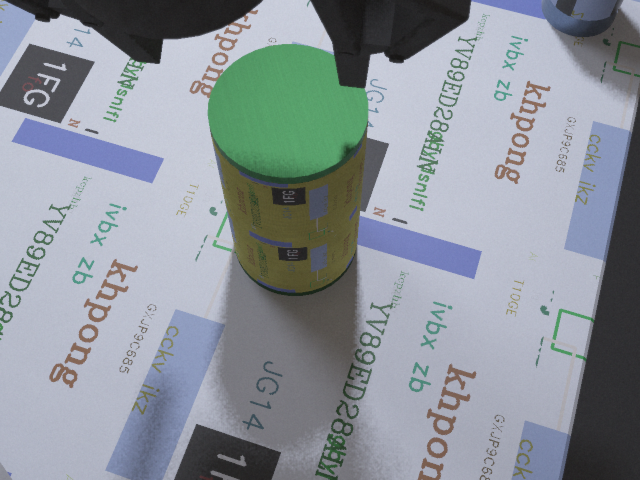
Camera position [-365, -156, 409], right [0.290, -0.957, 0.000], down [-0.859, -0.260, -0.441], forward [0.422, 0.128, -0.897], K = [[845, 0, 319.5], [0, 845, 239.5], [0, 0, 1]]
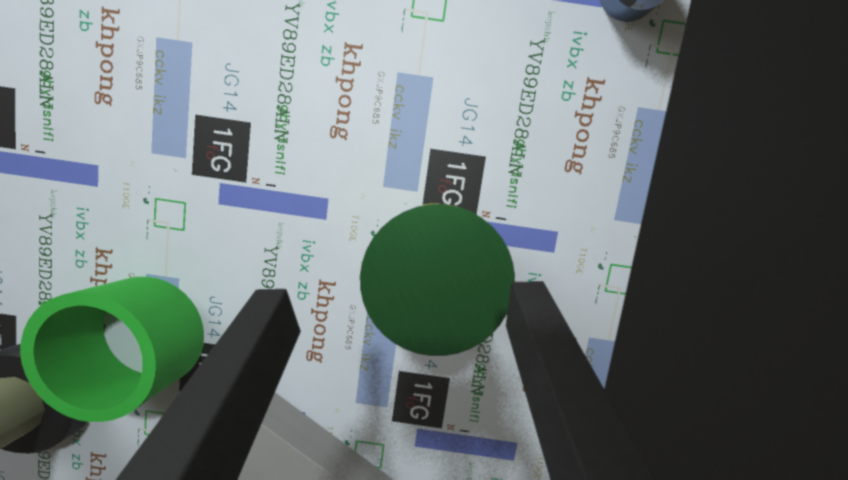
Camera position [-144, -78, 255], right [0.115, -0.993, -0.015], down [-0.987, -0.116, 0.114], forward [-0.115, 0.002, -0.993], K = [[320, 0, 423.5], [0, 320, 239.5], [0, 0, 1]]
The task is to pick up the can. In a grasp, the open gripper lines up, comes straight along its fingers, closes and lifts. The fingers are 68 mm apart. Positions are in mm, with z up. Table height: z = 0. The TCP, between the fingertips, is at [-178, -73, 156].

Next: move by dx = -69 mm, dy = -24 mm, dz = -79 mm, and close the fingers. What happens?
The fingers miss it, and close on air.

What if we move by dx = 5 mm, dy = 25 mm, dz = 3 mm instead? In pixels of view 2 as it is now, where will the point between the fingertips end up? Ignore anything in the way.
[321, 286]

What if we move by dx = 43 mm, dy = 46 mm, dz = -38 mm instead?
[311, 168]

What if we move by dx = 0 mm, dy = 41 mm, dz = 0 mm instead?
[273, 293]

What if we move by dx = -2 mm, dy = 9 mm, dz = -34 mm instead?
[385, 285]
